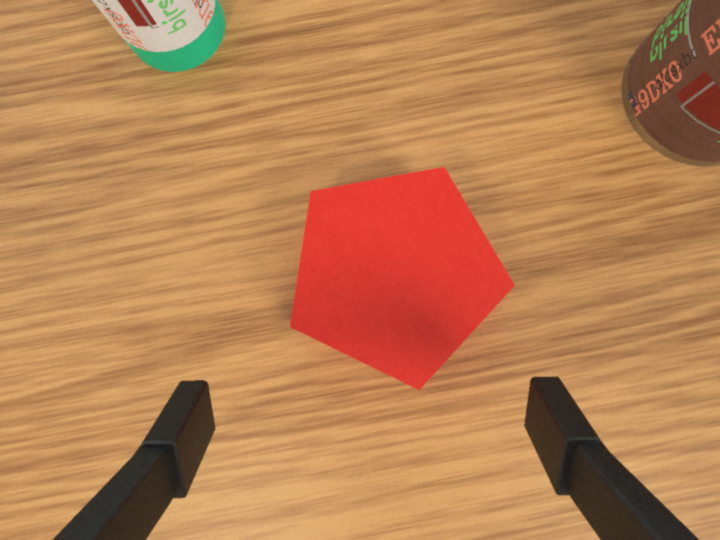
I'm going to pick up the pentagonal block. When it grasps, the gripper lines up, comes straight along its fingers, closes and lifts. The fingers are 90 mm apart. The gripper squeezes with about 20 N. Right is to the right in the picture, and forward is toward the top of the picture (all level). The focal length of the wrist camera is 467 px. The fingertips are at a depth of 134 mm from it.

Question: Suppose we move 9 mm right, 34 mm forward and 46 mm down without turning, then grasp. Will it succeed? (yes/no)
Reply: yes

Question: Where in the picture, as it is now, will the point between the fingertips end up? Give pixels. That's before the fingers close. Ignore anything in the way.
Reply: [391, 299]

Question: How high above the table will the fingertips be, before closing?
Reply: 10 mm

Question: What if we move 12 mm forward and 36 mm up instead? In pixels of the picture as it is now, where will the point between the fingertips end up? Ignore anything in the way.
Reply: [368, 371]

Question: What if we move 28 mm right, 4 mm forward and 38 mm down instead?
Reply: [445, 377]

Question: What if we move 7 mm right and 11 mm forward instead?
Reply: [392, 364]

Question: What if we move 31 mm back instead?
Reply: [369, 520]
